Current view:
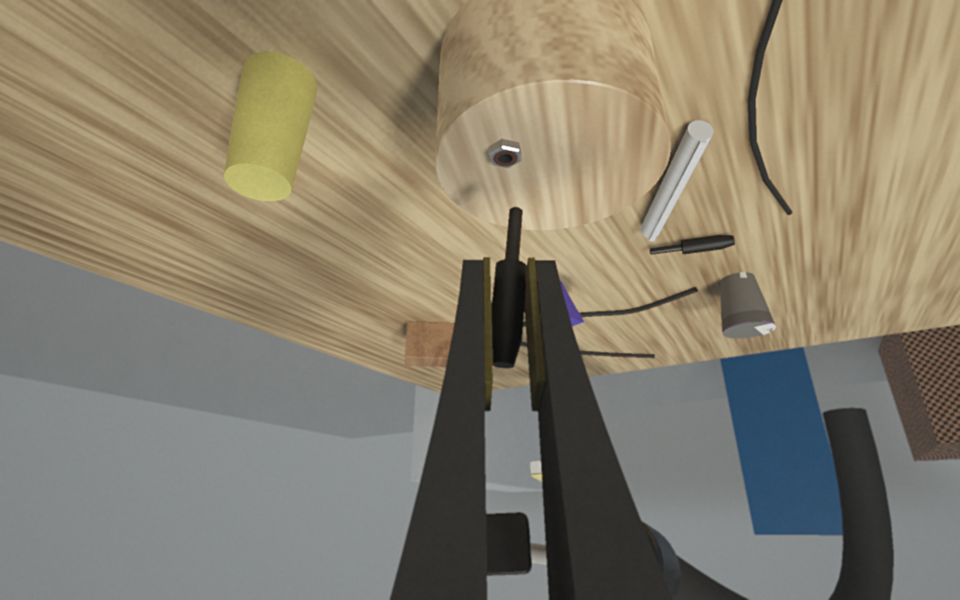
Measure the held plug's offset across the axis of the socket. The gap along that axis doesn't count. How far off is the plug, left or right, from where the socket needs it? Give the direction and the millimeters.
2.8 mm right
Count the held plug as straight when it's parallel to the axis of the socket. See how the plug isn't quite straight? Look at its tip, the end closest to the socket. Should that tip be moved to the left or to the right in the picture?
Left
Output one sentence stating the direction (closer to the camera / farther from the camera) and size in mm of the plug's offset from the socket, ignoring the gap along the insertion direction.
The plug is 2.2 mm closer to the camera.
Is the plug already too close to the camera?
Yes
